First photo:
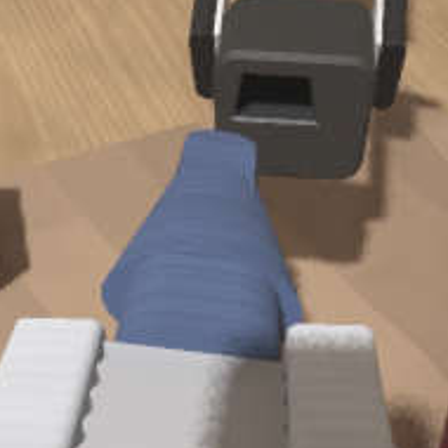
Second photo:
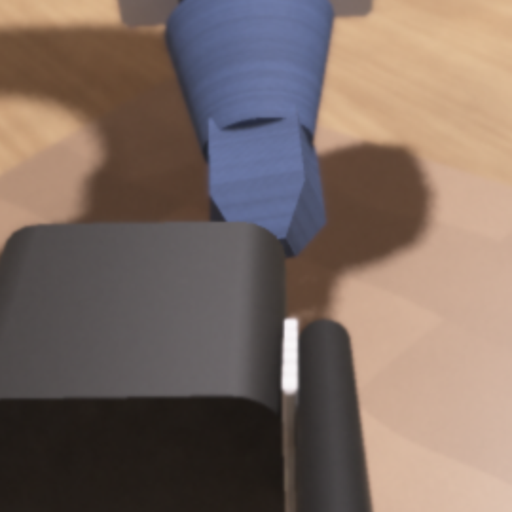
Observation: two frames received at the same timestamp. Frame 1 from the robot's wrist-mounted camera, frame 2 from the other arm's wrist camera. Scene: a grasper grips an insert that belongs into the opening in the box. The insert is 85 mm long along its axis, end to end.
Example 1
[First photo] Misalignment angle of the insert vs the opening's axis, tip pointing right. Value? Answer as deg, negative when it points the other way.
-3
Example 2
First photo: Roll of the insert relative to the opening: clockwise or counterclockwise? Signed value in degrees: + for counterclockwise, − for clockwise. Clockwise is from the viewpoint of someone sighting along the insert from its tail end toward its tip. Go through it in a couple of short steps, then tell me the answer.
Across its tip, its midline runs from [203, 137] to [239, 143]
Matched to the opening, that would run from [203, 140] to [239, 141]
So it's rolled about 8° clockwise
=> -8
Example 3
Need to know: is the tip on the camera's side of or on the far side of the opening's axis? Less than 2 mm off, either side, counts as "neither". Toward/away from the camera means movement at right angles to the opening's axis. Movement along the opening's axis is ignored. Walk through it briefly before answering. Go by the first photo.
The first photo: tip at [221, 140], opening at [275, 99]
The second photo: tip at [265, 251], opening at [179, 275]
Let g be the gap along the axis, d the offset away from the first photo's camera, and s the offset to the right in the first photo
s ≈ -9.2 mm
In the first photo it looks 8.5 mm out along the axis: 0.45 g + 0.89 d + 0.07 s = 8.5
In the second photo it looks 4.7 mm out along the axis: 0.65 g - 0.71 d - 0.27 s = 4.7
Solving: g = 9.4 mm, d = 5.5 mm
=> Far side
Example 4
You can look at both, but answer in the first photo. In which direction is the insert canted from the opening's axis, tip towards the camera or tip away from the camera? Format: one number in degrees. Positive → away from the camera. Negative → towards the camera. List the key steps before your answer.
Tip at [221, 140]
50 mm back along its center line: [204, 296]
If it were straight, that would be at [183, 322]
The difference has a component of 27.0 px towards the camera
At about 4.84 px/mm, that's 27.0 / 4.84 = 5.6 mm
Its tail end leans asin(5.6 / 50) = 6° that way, so its tip points away from the camera
=> 6
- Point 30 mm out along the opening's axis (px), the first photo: [264, 187]
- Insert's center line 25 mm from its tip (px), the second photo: [256, 131]
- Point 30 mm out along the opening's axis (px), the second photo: [197, 138]
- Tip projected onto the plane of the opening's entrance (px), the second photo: [264, 299]
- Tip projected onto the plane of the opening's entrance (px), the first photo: [226, 116]
